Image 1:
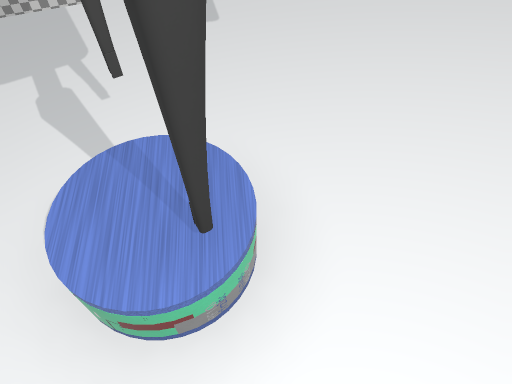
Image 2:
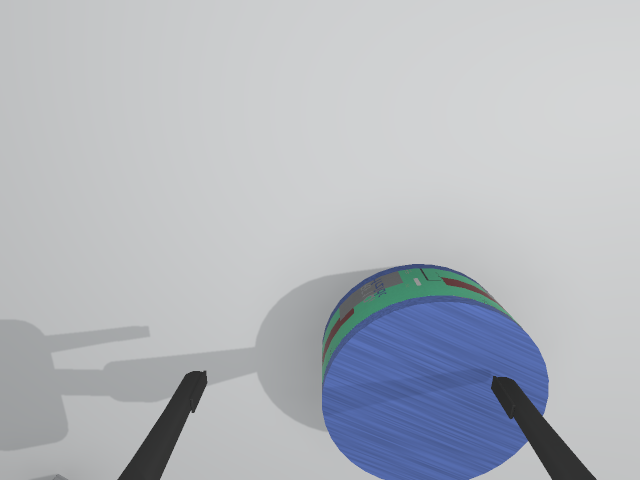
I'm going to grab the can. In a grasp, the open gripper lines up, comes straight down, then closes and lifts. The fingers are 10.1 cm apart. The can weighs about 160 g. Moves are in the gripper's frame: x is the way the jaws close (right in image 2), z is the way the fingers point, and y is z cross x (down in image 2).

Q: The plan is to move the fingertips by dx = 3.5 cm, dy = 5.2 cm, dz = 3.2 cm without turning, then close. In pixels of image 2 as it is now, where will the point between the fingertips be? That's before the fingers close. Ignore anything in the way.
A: [413, 426]

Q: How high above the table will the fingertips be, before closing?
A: 0.8 cm

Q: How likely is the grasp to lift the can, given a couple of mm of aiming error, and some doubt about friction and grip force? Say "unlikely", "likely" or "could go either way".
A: unlikely
